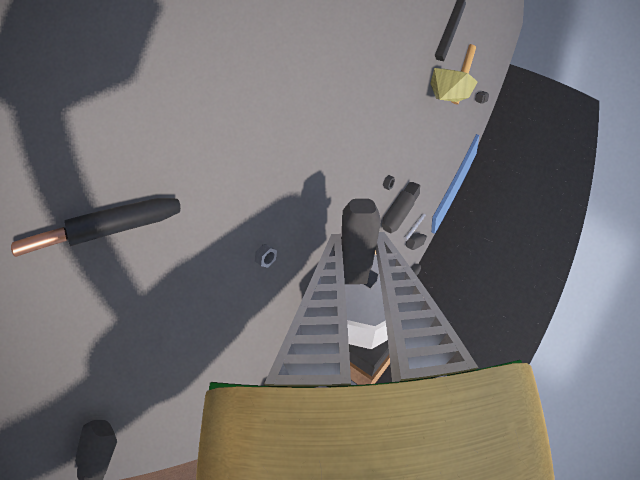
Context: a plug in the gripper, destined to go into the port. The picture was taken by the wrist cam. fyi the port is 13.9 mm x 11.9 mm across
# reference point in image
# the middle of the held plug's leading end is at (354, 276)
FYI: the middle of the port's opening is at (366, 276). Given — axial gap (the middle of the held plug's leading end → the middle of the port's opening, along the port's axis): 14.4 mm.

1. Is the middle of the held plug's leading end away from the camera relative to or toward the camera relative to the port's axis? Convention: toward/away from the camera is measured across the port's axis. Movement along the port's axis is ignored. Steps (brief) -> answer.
Leading end at (354, 276), port at (366, 276)
Gap along the axis ≈ 14.4 mm
Pushed straight in, it lands at (353, 290)
Its miss has a component of 14.9 px toward the camera
Scale that way ≈ 1.34 px/mm
Offset = 14.9 / 1.34 = 11.1 mm
So: toward
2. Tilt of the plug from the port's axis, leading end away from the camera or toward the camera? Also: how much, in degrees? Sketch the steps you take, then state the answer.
If it were straight, the plug would be seen about 37° from end-on
It's seen about 35° from end-on
Its tail end leans 37 - 35 = 2° toward the camera, so its leading end points away from the camera
So: away, 2°
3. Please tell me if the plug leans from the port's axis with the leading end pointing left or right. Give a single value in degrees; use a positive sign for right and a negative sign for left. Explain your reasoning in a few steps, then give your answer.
Leading end at (354, 276)
50 mm back along its center line: (362, 209)
If it were straight, that would be at (356, 206)
The difference has a component of 5.6 px right
At about 2.33 px/mm, that's 5.6 / 2.33 = 2.4 mm
Its tail end leans asin(2.4 / 50) = 3° that way, so its leading end points left
So: -3
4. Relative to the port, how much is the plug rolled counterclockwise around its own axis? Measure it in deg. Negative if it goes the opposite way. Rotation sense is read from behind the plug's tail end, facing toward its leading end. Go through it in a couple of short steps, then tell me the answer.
Across its leading end, its midline runs from (342, 276) to (365, 275)
Matched to the port, that would run from (344, 270) to (363, 282)
So it's rolled about 41° counterclockwise
So: 41
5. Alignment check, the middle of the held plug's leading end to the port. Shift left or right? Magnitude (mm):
right, 7.2 mm
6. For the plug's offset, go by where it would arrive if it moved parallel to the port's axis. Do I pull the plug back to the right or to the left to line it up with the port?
right
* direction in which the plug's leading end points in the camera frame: [0.02, 0.66, 0.75]
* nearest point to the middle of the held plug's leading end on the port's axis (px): (367, 261)
